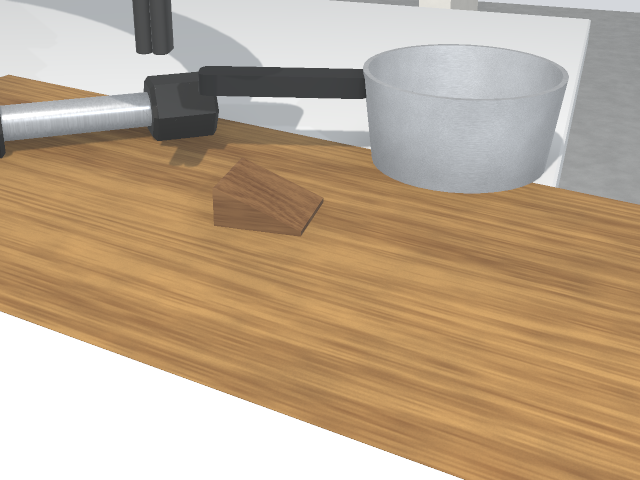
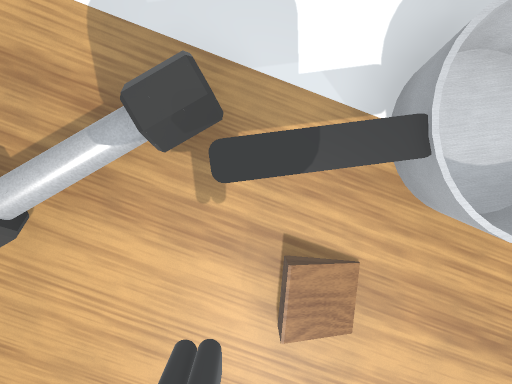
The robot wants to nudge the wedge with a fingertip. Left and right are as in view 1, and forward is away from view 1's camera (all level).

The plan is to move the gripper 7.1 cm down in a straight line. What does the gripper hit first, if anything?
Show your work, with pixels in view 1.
Path of the gripper's tip: (155, 50) to (162, 166)
Height above the table: 9.2 cm to 2.1 cm
Nothing is in the way.
Answer: Nothing
